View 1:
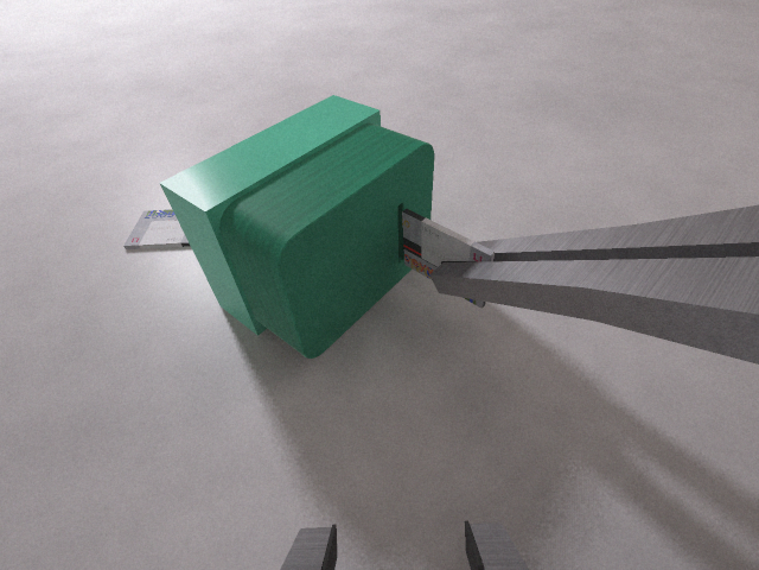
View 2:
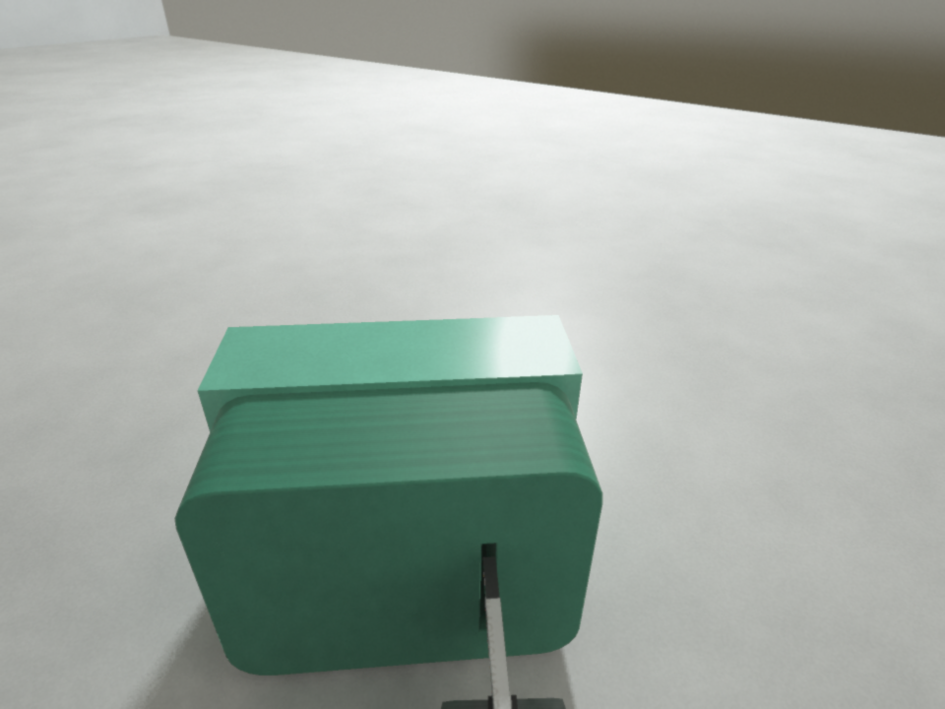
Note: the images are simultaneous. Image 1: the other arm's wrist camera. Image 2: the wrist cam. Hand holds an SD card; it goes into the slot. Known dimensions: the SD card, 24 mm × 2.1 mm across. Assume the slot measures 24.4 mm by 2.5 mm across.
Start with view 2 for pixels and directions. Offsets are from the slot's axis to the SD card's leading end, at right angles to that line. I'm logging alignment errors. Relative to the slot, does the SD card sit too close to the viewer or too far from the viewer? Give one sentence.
It sits too far from the viewer.

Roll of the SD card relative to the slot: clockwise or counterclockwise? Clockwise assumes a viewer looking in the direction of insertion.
counterclockwise

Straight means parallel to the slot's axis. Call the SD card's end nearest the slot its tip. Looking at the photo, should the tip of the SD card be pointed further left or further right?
It should be pointed further left.

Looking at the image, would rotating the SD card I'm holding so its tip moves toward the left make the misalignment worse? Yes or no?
No
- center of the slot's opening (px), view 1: (400, 234)
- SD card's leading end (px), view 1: (405, 238)
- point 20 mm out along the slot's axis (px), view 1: (451, 259)
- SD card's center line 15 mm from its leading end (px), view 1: (441, 257)
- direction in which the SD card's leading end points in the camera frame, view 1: [-0.75, -0.46, 0.48]
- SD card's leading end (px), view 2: (491, 600)
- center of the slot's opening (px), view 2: (487, 589)
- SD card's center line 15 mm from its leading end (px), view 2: (498, 687)
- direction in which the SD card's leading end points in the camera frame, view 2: [-0.05, -0.55, 0.83]
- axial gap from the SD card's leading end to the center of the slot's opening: 1.3 mm
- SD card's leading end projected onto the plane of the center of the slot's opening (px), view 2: (490, 593)
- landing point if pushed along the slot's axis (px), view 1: (401, 236)

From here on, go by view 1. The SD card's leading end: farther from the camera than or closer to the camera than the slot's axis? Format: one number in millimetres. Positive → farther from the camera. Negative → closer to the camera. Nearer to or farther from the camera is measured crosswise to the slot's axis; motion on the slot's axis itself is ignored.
1.3

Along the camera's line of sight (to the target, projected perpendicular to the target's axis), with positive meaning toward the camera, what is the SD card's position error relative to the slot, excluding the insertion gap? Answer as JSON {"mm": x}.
{"mm": -1.3}

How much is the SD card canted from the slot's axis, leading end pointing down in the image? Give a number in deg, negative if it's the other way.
-1.6

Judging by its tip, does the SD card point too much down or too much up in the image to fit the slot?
up

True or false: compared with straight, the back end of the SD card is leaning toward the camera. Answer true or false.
true

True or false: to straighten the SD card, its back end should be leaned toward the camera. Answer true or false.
false
